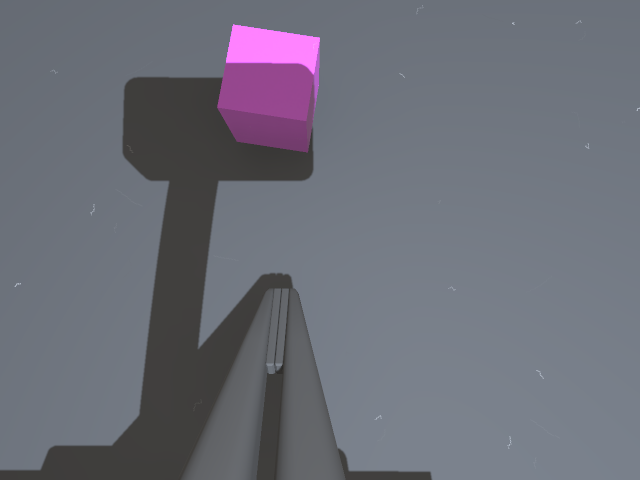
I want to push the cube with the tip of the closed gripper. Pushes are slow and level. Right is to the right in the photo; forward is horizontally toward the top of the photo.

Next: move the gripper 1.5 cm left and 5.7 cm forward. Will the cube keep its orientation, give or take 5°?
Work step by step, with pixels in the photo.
The push goes from (282, 292) to (238, 112).
In the photo, it goes mostly up.
The center of mass is at (274, 94).
The push's line passes left of the center of mass.
Pushing up, left of the center of mass, turns it clockwise.
Answer: No
